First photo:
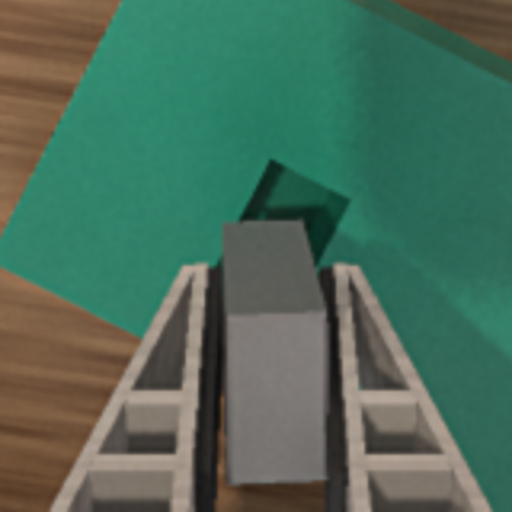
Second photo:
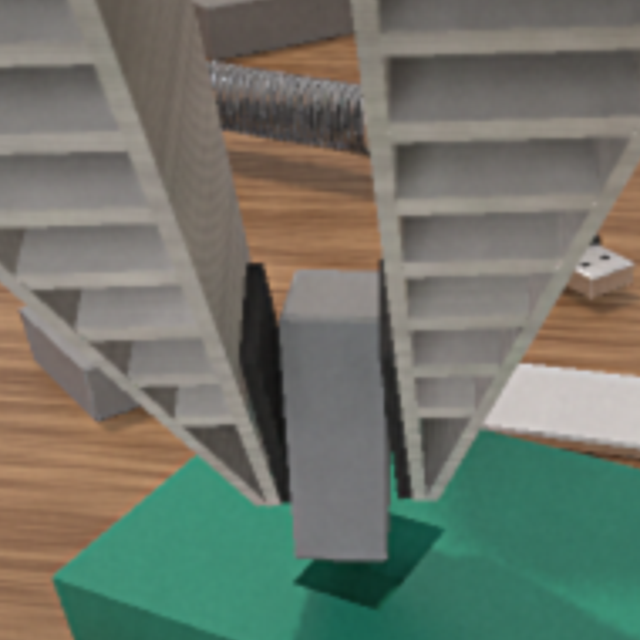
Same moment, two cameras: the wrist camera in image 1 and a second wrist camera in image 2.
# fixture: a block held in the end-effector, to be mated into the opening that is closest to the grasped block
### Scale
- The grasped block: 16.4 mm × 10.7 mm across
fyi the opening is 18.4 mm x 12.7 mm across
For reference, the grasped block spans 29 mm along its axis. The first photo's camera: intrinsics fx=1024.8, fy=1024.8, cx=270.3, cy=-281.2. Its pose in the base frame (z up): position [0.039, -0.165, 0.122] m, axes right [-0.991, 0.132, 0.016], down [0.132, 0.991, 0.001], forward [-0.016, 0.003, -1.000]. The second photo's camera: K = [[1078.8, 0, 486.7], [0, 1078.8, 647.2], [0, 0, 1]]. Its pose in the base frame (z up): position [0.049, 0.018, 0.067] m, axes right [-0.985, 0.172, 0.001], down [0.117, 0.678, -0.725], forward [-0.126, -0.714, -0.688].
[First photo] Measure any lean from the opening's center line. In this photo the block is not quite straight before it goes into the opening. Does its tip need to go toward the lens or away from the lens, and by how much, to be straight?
Toward the lens, 7.7°
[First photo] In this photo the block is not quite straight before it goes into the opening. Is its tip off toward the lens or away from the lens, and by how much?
Away from the lens, 7.7°
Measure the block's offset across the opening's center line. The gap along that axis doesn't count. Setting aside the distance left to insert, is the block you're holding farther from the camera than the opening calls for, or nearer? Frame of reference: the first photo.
Farther
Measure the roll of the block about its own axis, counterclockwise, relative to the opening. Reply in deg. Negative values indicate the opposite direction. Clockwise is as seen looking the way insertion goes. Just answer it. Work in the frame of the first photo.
27.3
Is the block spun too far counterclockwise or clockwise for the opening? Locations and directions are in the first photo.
Counterclockwise
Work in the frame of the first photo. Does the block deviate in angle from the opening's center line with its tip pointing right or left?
left
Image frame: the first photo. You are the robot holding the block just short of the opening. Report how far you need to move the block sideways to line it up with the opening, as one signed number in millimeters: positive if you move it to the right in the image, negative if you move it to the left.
+3 mm
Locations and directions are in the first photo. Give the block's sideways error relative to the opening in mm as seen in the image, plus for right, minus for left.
-3 mm
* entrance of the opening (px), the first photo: (280, 238)
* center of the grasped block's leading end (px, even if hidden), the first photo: (262, 284)
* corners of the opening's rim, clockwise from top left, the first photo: (270, 158), (351, 199), (291, 317), (209, 276)
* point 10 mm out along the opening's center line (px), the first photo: (282, 277)
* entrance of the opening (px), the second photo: (371, 555)
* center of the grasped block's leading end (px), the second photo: (345, 528)
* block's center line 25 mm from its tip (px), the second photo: (338, 330)
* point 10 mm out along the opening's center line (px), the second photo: (365, 492)
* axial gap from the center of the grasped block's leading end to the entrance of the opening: 7 mm
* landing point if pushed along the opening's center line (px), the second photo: (350, 569)
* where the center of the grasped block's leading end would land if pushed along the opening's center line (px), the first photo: (261, 258)
